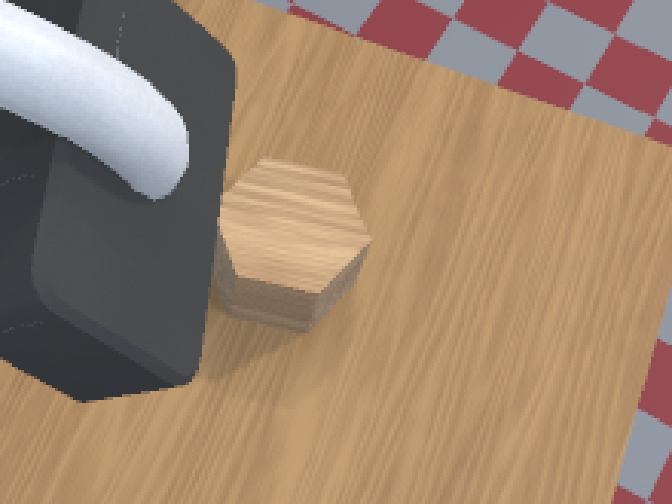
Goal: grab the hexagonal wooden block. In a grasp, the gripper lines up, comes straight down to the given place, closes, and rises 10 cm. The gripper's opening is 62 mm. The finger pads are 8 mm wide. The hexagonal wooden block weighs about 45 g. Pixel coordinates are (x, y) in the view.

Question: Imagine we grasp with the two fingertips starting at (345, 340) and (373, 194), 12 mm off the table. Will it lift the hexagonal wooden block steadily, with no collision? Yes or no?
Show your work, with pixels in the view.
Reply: Way in: clear.
The fingers overlap it by 24 mm from their tips.
They meet a corner or a slope.
That's too steep for friction to hold.
Answer: No
